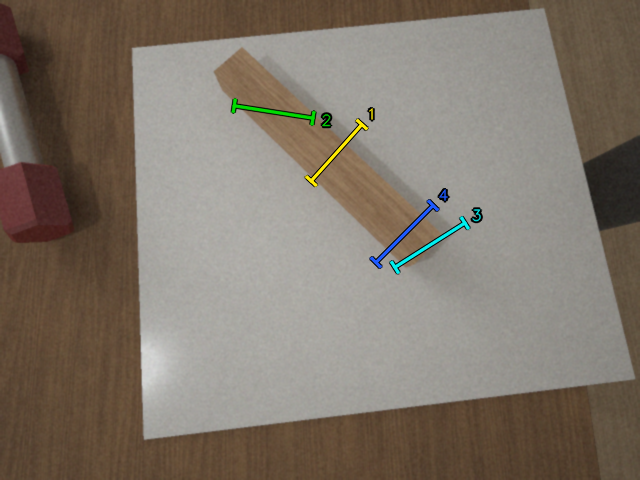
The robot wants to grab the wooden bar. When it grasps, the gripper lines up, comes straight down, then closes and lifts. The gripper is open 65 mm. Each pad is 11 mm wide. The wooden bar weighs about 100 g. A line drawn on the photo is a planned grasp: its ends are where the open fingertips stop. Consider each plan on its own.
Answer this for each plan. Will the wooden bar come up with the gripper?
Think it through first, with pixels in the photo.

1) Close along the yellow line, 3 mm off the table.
Open fingertips: [311, 180] and [361, 124]
Way in: clear.
The fingers overlap it by 23 mm from their tips.
Width at the pads: 30 mm
Once gripped, the pads press on it head-on.
Weight: about 100 g
Center of mass: [323, 156], 3 mm horizontally from the middle of where it's gripped
The pads can hold that.
Answer: Yes

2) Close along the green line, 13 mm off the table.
Open fingertips: [234, 105] and [312, 118]
Way in: a finger hits the wooden bar at [312, 117].
Answer: No
